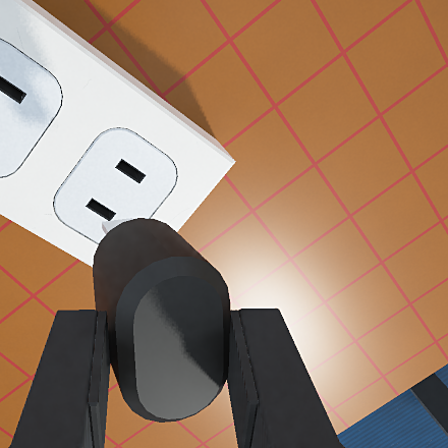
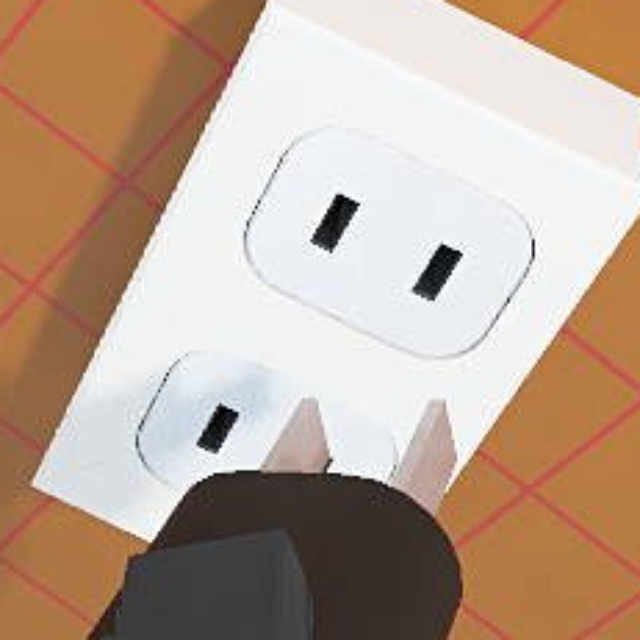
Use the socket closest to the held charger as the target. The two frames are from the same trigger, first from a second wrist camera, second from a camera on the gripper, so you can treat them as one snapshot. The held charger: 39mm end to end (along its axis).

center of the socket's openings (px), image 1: [115, 190]
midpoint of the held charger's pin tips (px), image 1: [118, 252]
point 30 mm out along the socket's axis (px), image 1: [126, 248]
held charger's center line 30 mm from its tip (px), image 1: [161, 319]
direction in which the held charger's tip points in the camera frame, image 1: [-0.26, -0.25, 0.93]
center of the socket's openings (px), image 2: [385, 247]
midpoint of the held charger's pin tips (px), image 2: [380, 426]
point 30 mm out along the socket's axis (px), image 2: [345, 438]
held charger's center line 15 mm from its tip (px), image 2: [326, 531]
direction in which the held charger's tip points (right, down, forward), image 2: [0.33, -0.29, 0.90]
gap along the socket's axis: 26.9 mm
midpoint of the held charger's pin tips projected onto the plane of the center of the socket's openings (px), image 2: [411, 256]
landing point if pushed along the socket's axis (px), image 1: [110, 200]

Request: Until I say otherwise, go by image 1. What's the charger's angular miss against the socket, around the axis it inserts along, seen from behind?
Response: 39 degrees counterclockwise

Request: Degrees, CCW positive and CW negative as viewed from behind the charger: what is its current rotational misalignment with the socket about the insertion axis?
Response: 39°

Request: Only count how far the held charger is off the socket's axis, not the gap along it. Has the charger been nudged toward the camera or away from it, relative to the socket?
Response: Away from it

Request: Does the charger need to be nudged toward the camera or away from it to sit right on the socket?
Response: Toward it

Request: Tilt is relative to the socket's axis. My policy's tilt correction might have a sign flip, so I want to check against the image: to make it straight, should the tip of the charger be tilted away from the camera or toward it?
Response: The tip should be tilted toward the camera.

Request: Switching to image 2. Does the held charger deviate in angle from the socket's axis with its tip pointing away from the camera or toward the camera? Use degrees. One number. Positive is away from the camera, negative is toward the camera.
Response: 4
